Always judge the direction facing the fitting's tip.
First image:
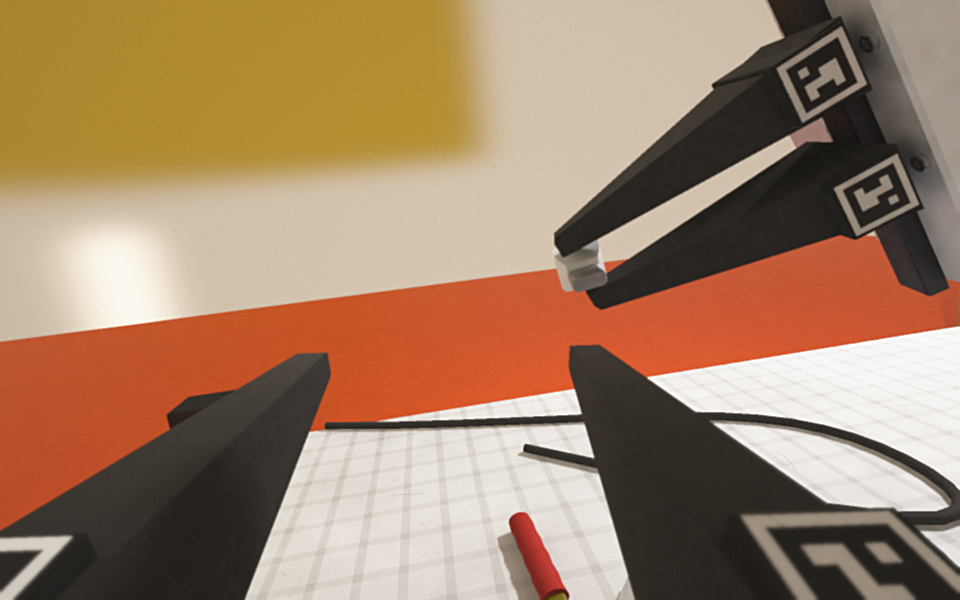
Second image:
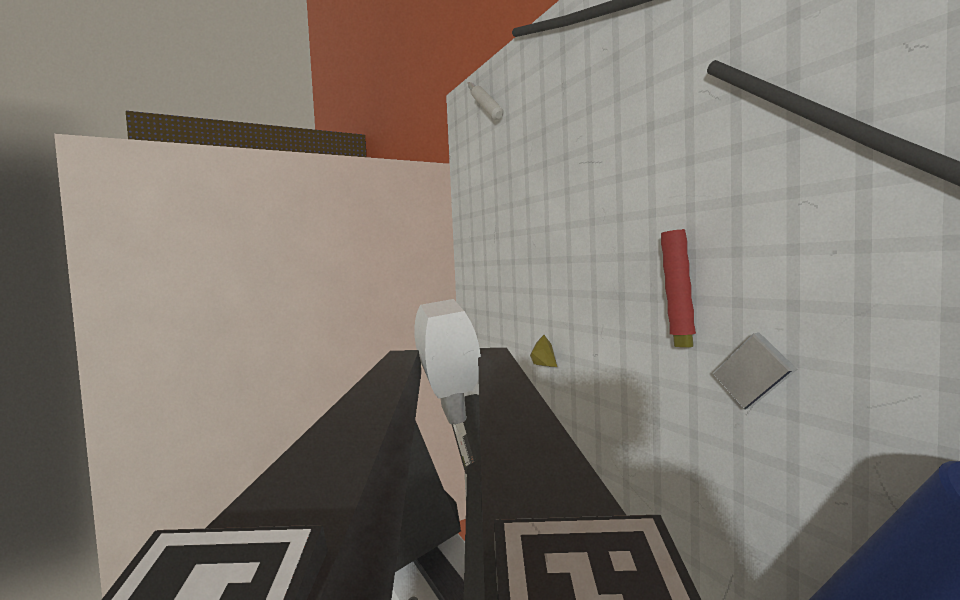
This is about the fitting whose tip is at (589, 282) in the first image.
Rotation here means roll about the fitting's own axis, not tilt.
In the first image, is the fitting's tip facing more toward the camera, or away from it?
Toward
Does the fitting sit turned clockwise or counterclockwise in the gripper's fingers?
Clockwise
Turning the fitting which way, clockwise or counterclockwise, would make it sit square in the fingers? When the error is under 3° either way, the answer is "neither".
Counterclockwise
